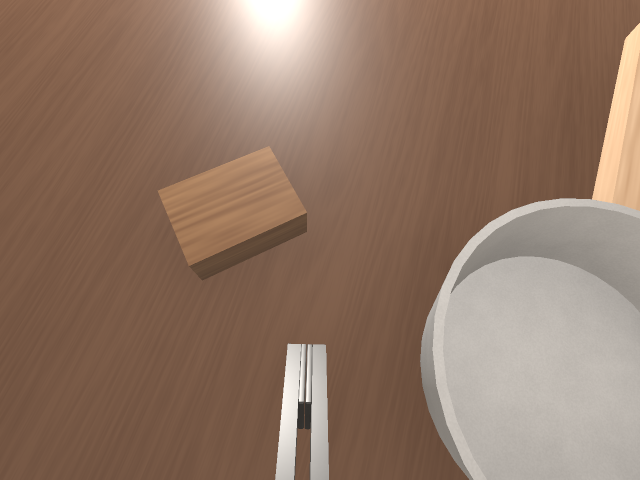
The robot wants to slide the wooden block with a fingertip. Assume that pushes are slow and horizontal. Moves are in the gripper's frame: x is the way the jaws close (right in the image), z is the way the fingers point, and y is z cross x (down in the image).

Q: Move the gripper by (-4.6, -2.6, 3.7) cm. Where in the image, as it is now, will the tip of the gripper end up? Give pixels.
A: (209, 250)

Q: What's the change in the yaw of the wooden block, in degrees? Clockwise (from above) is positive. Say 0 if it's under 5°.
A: 22

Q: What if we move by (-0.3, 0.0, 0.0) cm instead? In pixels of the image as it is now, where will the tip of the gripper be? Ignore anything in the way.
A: (298, 356)

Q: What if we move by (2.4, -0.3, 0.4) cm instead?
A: (365, 346)

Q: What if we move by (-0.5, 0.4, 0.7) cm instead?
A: (294, 348)
